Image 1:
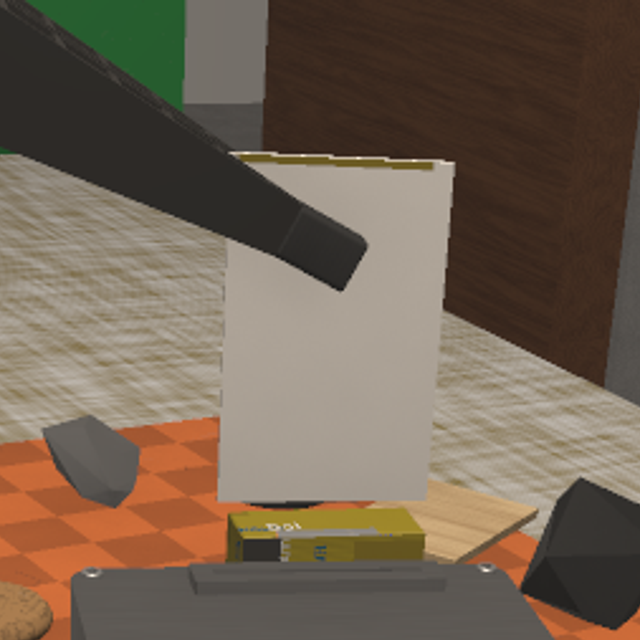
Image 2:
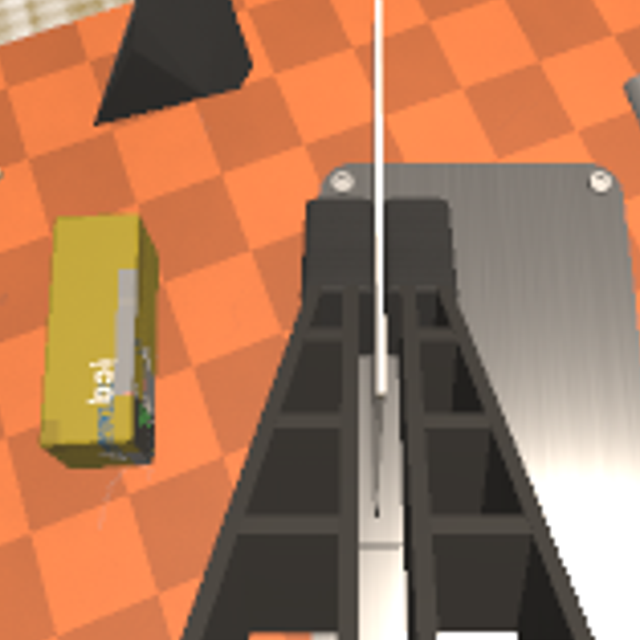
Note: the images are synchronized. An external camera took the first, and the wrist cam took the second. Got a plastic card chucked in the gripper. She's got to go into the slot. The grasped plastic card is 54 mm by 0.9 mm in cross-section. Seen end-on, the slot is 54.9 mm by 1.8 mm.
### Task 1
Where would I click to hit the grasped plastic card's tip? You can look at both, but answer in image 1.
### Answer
(323, 501)

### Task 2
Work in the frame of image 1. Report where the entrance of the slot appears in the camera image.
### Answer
(319, 570)

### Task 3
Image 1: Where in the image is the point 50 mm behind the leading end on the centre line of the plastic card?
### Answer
(334, 307)

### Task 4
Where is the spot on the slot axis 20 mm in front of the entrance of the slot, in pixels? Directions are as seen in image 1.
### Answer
(323, 497)

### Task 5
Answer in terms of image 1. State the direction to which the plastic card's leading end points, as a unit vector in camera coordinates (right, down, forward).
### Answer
[-0.10, 0.89, 0.45]

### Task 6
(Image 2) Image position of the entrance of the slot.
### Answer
(372, 381)

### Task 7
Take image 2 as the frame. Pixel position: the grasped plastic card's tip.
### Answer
(374, 358)

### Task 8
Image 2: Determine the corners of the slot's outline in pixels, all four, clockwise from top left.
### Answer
(368, 261), (376, 261), (378, 513), (369, 513)

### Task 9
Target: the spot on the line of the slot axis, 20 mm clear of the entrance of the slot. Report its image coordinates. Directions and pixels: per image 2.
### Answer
(374, 356)

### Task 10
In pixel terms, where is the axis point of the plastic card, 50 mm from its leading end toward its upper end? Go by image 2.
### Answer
(376, 273)

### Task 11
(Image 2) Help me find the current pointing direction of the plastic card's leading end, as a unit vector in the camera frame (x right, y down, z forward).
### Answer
[0.00, 0.43, 0.90]

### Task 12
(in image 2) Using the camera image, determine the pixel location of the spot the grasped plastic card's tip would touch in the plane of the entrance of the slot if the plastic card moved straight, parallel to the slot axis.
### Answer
(372, 382)

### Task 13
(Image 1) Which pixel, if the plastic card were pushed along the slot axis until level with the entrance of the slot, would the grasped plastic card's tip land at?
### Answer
(318, 570)

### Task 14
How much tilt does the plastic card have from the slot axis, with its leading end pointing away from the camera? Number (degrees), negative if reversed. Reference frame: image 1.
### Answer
0

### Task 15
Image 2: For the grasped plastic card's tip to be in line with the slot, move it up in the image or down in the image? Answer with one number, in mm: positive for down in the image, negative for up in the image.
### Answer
-0.2

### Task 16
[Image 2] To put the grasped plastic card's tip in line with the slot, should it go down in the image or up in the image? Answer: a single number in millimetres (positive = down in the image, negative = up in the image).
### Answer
-0.2
